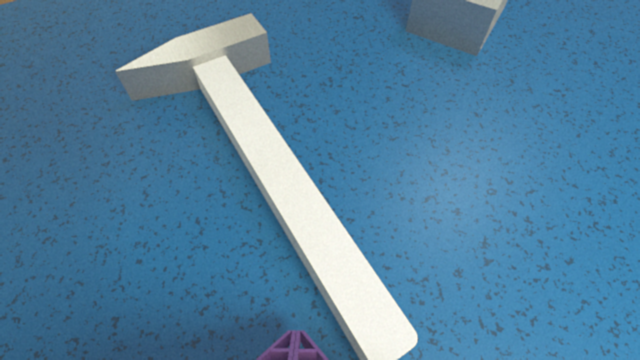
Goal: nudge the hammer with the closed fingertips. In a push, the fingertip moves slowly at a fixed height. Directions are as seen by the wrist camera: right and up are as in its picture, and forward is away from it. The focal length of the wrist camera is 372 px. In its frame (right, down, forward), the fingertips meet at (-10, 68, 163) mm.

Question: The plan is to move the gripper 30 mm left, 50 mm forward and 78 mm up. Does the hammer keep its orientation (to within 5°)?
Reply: Yes

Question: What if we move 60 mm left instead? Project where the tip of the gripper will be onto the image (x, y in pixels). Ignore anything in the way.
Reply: (160, 335)

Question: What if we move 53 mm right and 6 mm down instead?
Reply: (418, 348)
